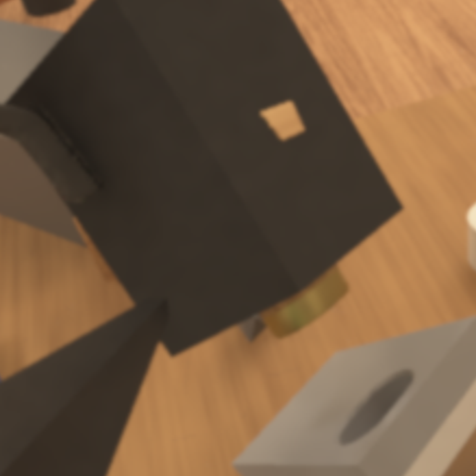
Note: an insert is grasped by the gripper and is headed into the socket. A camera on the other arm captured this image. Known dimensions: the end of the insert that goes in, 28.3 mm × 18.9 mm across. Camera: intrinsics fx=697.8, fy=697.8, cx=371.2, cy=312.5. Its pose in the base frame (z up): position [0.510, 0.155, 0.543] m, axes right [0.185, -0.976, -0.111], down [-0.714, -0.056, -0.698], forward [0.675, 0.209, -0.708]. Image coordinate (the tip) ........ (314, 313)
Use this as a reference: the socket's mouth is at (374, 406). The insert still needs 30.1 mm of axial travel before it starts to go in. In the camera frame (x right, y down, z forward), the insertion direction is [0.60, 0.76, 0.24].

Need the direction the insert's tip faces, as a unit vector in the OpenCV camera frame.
[0.52, 0.84, 0.18]
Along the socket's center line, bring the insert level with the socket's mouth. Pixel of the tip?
(379, 393)
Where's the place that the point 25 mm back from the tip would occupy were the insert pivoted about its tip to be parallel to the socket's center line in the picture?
(256, 242)
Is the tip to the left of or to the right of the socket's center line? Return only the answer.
right
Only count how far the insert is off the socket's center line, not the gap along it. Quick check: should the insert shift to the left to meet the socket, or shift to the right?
It should shift to the left.
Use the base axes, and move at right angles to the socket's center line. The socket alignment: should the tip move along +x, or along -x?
-x
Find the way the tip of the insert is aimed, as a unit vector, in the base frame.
[-0.38, -0.51, -0.77]
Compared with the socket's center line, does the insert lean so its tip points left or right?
left
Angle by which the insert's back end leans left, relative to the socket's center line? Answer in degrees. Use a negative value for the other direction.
-7
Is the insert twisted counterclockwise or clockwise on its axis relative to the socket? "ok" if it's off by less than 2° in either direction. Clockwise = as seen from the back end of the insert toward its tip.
counterclockwise
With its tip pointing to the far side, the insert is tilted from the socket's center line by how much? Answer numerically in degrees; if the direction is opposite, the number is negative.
-3
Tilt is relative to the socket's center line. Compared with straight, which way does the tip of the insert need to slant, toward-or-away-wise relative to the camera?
Away from the camera
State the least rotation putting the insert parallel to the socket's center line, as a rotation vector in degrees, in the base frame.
[-3, -5, 5]
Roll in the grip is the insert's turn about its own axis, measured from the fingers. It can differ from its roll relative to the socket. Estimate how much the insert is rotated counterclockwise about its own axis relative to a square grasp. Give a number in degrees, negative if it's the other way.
19
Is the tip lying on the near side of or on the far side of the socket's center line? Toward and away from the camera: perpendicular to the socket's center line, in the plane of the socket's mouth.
far side
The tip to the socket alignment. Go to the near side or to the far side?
near side
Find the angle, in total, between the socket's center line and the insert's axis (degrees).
7
